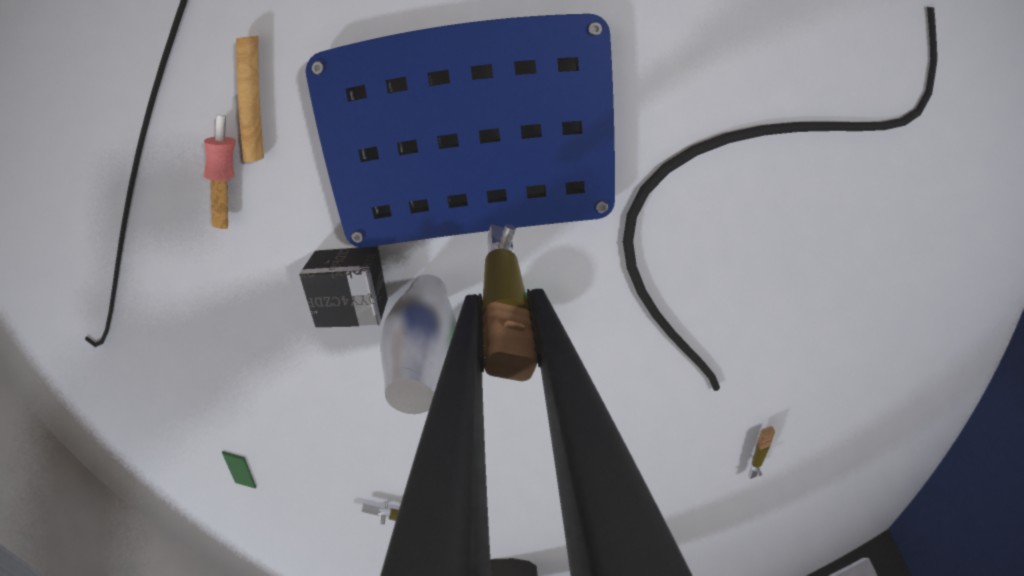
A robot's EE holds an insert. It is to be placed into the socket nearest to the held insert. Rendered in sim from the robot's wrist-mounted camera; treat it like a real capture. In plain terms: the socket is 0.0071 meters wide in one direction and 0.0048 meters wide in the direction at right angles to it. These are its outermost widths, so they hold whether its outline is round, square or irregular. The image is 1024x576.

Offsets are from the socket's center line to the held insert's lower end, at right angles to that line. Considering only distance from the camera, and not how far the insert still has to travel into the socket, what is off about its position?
It is too far from the camera
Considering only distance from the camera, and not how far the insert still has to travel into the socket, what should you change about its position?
Move it closer to the camera
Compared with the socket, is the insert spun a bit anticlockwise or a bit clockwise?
clockwise
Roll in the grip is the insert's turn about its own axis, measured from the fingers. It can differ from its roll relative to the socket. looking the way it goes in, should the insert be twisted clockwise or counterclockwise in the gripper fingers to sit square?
counterclockwise
